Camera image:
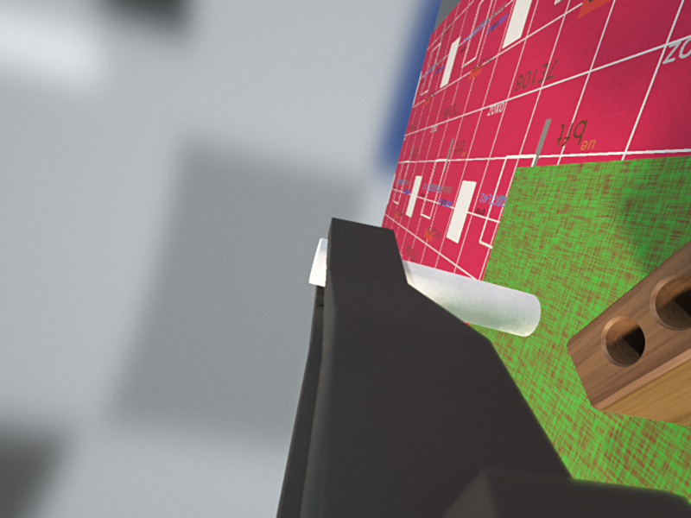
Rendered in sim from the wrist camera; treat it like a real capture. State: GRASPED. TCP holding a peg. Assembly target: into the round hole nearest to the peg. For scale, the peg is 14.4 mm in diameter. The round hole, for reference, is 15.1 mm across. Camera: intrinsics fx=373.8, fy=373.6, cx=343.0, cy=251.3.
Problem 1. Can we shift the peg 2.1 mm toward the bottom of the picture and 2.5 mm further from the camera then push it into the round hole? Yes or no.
No. That move goes the wrong way. Swing the peg's back end 3° toward the bottom of the picture, pivoting on its tip. Move the peg 2.1 mm toward the bottom of the picture and 2.5 mm nearer to the camera. Then push it straight in.
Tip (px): [526, 315]
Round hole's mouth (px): [621, 341]
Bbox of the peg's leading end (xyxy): [512, 294, 540, 336]
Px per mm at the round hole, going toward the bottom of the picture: 3.0
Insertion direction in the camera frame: [0.97, 0.21, 0.11]
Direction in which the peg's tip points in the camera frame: [0.96, 0.25, 0.11]
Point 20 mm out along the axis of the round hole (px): [568, 330]
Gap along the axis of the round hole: 34.0 mm
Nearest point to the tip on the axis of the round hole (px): [529, 322]
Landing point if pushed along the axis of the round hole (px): [616, 333]
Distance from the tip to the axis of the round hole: 3.3 mm
